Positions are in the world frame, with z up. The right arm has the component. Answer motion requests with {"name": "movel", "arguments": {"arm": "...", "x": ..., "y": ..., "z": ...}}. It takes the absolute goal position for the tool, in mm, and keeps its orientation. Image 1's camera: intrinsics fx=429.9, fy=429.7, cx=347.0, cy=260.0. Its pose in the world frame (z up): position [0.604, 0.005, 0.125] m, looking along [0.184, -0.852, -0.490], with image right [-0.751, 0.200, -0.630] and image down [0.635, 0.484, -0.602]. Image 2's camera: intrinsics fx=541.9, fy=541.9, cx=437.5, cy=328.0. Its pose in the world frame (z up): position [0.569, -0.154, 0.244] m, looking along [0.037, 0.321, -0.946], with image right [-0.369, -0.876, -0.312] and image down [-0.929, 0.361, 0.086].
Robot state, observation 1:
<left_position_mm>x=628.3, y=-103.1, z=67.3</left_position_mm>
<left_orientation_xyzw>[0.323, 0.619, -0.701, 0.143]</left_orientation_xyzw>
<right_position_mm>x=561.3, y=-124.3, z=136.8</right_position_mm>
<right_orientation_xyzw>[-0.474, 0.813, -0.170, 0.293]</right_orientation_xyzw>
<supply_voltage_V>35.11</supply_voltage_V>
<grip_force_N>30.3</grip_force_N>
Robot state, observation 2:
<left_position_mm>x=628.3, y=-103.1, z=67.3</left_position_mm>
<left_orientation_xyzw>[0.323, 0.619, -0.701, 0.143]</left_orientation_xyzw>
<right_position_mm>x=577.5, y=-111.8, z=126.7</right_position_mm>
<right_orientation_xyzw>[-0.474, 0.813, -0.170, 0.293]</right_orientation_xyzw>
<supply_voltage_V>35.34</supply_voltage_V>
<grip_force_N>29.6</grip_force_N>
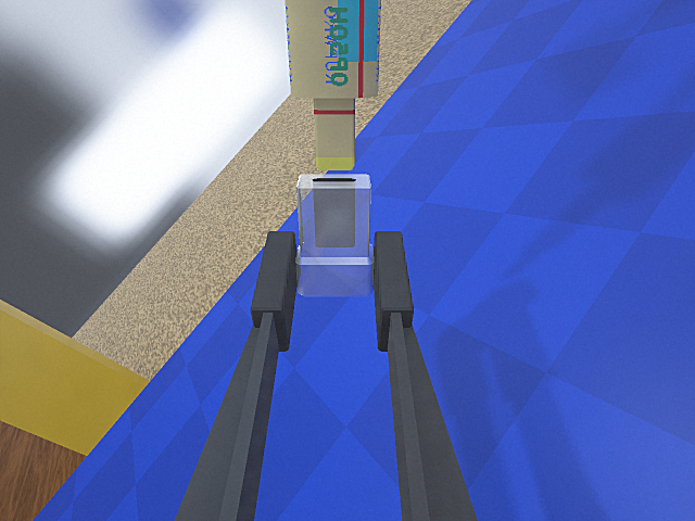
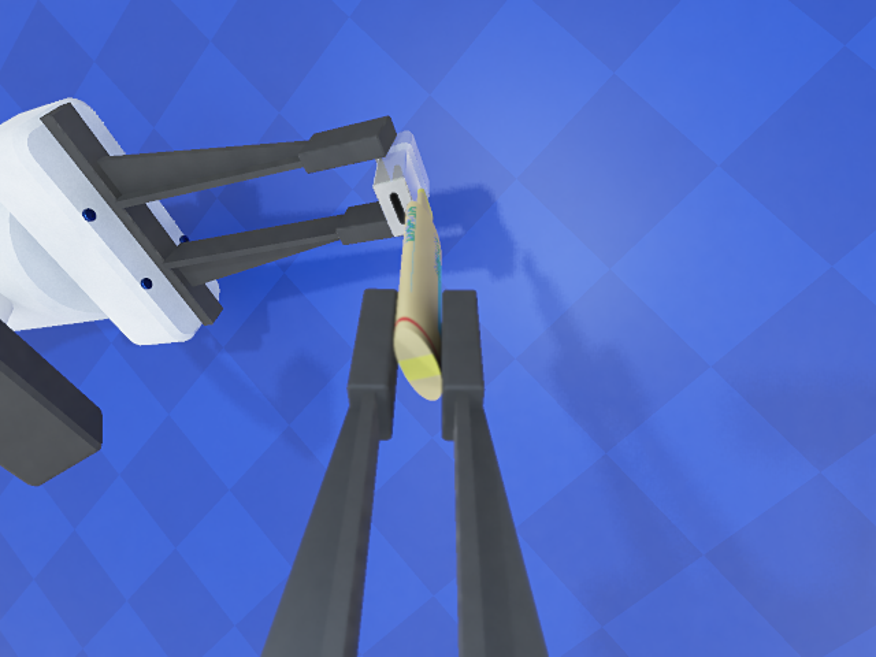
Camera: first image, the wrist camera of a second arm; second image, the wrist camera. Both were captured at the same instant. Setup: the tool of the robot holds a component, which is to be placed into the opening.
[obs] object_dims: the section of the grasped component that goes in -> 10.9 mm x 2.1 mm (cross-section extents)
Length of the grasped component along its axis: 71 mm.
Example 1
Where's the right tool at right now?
x=577.5, y=-111.8, z=126.7
